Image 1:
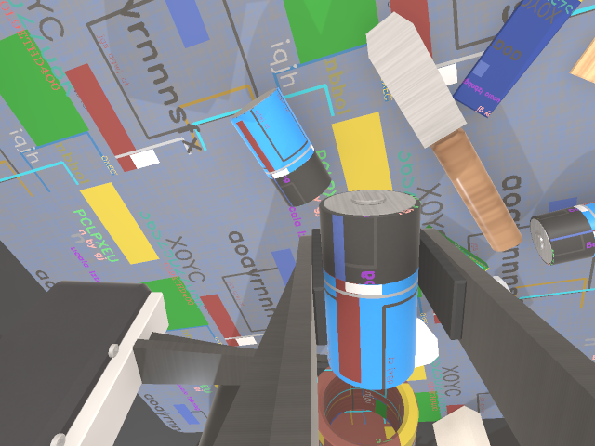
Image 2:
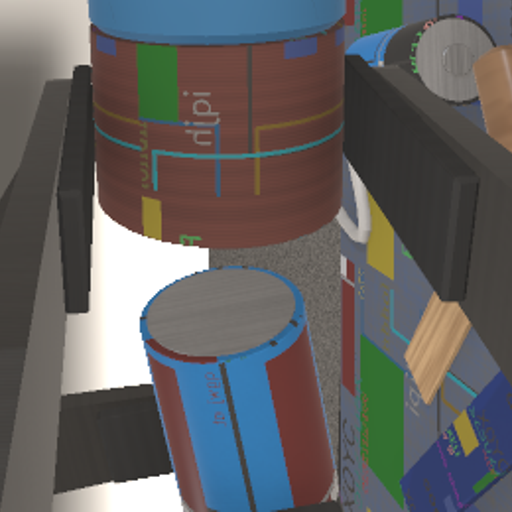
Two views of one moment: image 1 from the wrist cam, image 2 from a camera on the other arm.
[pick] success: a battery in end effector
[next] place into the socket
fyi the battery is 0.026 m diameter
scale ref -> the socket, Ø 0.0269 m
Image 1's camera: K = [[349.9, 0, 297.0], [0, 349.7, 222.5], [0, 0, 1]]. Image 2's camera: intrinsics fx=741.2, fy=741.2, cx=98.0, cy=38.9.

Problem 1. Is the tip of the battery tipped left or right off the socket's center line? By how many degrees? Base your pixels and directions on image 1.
1.6 degrees right

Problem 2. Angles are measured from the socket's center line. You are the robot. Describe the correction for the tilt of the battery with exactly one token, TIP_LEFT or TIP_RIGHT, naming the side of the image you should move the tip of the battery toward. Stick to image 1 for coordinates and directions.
TIP_LEFT

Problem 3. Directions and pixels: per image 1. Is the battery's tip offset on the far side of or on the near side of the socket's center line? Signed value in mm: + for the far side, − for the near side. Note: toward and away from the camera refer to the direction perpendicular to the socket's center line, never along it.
0.7

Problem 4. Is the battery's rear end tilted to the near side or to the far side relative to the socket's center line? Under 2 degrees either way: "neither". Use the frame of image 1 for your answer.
far side

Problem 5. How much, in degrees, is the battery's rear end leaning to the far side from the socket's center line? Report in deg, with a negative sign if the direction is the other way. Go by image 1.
10.0
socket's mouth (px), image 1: (362, 400)
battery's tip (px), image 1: (370, 358)
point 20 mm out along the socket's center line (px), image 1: (363, 359)
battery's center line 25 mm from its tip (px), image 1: (369, 285)
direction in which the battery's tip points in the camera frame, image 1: [0.08, 0.94, 0.32]
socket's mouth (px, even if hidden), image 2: (216, 194)
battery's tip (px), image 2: (219, 308)
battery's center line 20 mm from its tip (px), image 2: (242, 417)
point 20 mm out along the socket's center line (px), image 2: (218, 316)
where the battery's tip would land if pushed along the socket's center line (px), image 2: (217, 188)
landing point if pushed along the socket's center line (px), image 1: (369, 399)

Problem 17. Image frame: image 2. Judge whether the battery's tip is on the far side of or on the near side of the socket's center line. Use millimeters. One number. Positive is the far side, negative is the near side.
2.2

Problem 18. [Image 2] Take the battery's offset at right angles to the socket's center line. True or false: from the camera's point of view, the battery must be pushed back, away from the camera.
False
